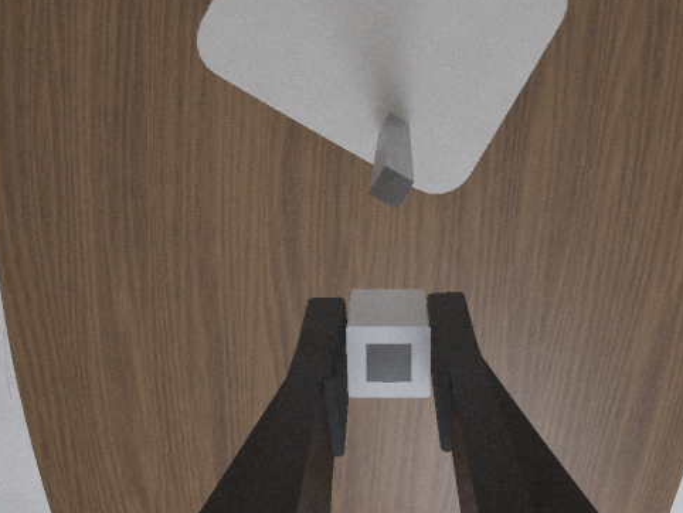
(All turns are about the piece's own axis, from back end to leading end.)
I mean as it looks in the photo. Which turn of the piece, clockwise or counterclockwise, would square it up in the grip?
counterclockwise
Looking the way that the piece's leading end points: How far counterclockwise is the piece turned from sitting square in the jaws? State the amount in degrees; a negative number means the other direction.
-3
